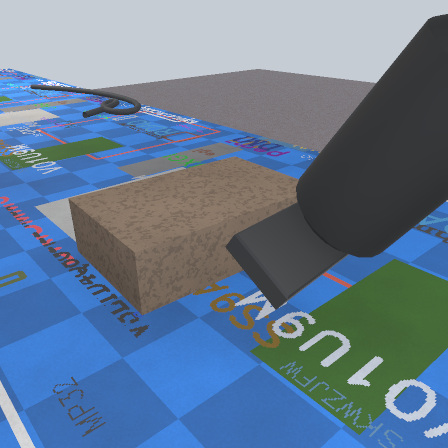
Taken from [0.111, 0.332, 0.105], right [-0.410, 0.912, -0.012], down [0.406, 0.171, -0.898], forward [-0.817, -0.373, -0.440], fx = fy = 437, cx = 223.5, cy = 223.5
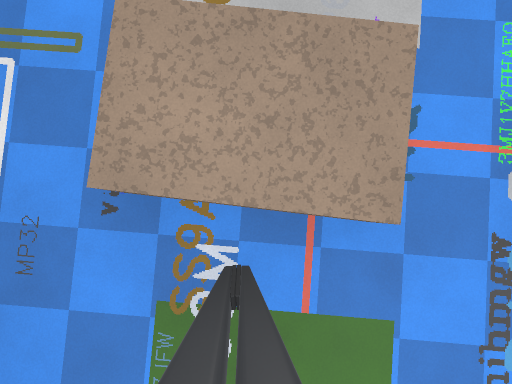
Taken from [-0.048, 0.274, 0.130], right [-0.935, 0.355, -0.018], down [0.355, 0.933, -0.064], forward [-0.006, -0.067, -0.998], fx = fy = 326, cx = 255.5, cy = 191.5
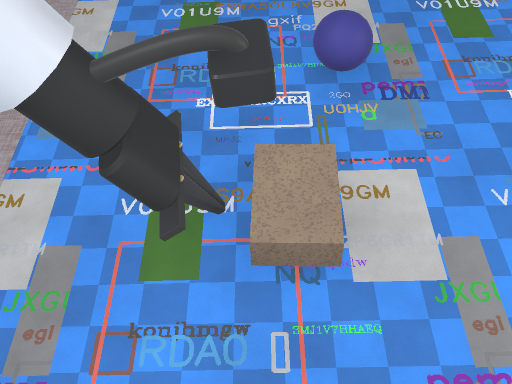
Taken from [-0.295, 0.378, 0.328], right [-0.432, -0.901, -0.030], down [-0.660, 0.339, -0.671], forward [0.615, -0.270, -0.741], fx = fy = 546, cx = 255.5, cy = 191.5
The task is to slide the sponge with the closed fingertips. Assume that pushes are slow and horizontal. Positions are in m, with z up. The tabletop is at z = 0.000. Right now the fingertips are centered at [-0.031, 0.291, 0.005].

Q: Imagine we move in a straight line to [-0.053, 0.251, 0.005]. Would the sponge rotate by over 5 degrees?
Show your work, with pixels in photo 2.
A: The push goes from [237, 271] to [253, 151].
In photo 2, it goes mostly up.
The center of mass is at [254, 118]. Projected to the push's height, it's at [255, 124].
The push's line passes through the center of mass.
Pushing up, through the center of mass, slides it with almost no turn.
Answer: No.

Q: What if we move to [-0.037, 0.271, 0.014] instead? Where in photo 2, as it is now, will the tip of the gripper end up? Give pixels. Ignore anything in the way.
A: [230, 215]

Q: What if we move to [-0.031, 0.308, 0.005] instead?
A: [252, 312]

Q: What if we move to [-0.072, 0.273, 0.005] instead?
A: [320, 188]

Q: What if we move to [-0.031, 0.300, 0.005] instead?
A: [245, 292]

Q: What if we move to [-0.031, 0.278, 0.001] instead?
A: [226, 236]

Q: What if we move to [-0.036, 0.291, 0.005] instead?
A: [248, 266]
